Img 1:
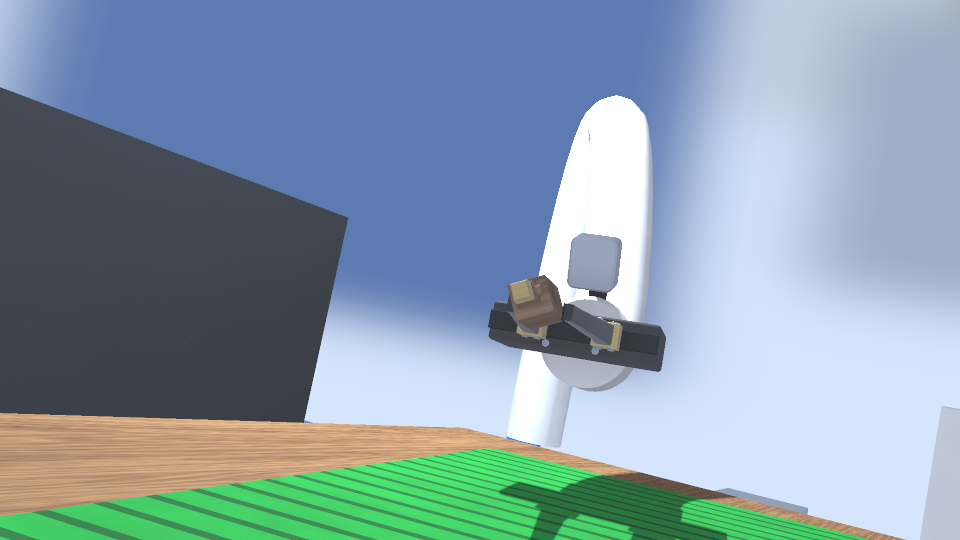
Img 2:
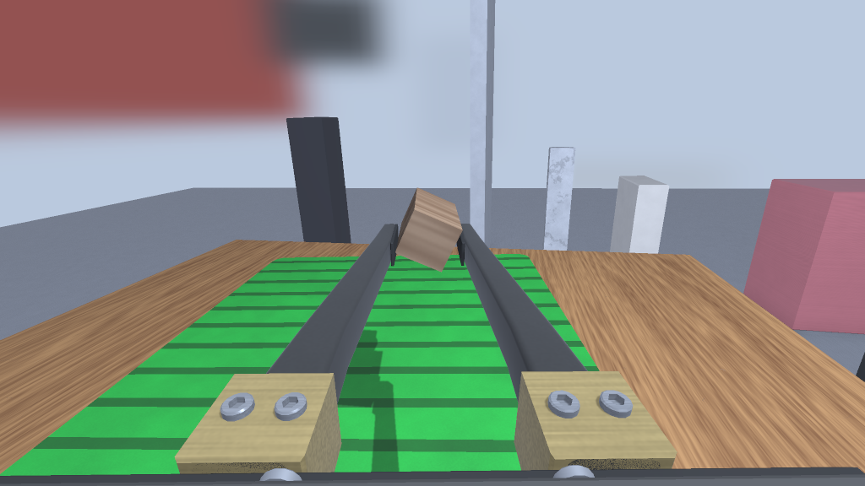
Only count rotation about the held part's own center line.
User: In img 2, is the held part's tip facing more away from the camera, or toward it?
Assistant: away

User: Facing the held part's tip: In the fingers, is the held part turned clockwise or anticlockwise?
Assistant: anticlockwise

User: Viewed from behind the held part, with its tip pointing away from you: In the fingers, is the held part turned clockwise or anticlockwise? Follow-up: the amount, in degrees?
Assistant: 24° clockwise

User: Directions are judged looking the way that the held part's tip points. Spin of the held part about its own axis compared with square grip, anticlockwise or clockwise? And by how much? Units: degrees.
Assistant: 24° clockwise

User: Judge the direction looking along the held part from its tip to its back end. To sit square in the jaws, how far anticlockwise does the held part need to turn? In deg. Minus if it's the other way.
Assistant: -24

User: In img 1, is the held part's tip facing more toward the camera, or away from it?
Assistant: toward
